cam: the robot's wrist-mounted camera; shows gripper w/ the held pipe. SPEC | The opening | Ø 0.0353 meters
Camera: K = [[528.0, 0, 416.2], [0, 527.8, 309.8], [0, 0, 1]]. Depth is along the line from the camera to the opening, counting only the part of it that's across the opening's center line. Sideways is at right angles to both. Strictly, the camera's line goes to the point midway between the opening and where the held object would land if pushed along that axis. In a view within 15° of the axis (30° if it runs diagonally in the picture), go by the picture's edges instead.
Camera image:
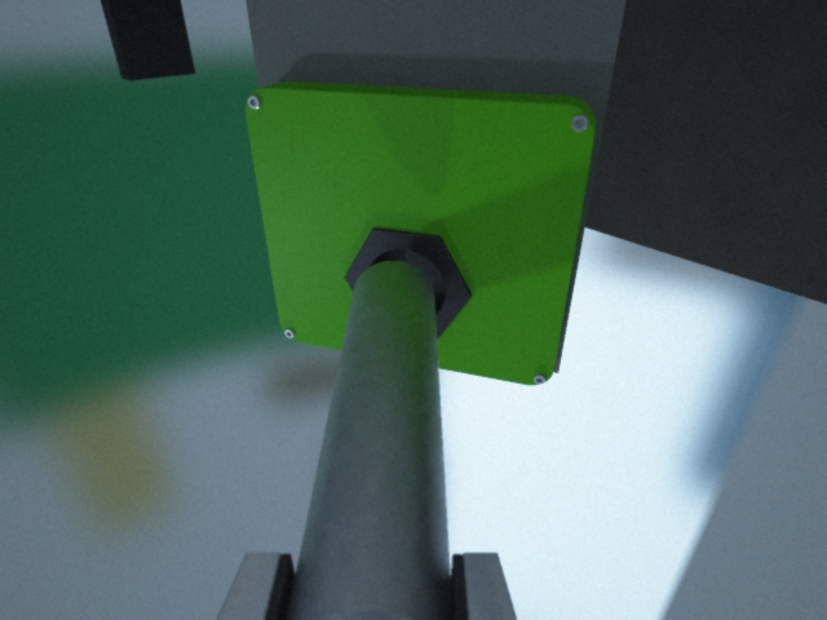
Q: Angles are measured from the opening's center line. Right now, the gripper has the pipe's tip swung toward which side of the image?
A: Left

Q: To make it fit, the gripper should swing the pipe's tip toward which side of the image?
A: Right

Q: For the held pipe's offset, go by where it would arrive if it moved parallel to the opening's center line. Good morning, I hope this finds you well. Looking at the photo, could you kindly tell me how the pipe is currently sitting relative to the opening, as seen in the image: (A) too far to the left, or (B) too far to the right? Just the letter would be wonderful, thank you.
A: A

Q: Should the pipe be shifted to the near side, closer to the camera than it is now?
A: No
